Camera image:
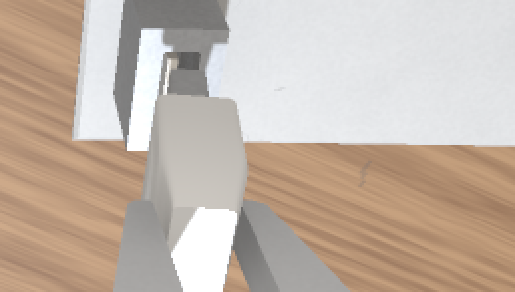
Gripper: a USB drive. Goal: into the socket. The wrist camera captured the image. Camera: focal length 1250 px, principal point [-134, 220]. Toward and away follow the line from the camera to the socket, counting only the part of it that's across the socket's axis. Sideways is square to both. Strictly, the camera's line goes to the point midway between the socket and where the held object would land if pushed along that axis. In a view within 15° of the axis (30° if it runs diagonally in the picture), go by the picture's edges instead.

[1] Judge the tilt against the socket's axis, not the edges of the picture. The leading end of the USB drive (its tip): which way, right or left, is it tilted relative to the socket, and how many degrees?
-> Right, 5°
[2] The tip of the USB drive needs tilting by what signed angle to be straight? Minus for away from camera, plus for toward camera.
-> +2°
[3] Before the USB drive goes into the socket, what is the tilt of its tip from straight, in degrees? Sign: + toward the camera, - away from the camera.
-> -2°
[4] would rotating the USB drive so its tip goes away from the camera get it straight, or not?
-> no
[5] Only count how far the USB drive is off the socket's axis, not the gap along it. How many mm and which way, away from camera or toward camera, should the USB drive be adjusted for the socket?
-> 1.1 mm away from the camera.
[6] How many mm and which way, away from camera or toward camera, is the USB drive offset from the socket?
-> 1.1 mm toward the camera.
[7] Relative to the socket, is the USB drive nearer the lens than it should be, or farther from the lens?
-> Nearer
